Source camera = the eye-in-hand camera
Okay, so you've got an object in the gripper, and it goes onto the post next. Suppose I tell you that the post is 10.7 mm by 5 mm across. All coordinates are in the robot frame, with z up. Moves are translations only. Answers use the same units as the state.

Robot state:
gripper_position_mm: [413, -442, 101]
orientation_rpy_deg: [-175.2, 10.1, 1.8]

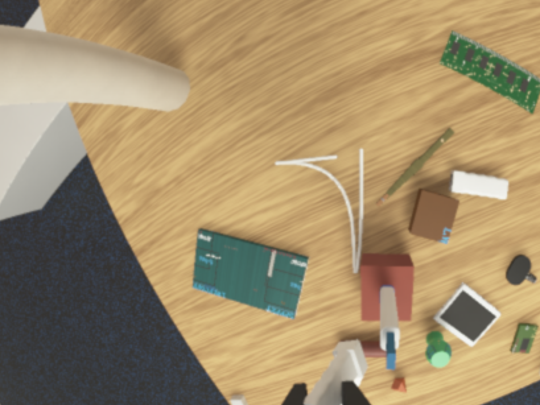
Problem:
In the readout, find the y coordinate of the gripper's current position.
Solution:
-442 mm
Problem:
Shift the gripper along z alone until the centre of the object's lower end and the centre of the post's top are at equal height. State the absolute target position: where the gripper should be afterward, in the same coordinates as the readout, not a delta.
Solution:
[413, -442, 99]
